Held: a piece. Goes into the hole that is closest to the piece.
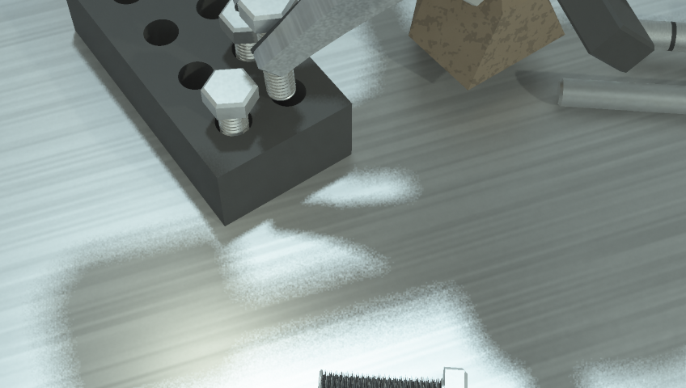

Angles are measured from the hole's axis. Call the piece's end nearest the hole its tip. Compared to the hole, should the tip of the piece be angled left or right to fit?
Left.
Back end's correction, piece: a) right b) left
a
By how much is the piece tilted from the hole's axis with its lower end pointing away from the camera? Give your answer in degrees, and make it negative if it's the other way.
0
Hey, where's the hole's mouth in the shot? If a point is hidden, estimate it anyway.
x=287, y=92
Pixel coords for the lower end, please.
x=281, y=89
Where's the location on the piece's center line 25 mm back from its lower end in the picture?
x=267, y=2
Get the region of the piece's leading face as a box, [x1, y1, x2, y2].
[266, 78, 296, 101]
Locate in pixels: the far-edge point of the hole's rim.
x=286, y=77
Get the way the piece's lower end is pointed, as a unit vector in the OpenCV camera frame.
[0.06, 0.55, 0.83]
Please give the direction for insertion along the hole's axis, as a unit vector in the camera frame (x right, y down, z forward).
[0.00, 0.56, 0.83]
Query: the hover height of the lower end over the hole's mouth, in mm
1.2 mm
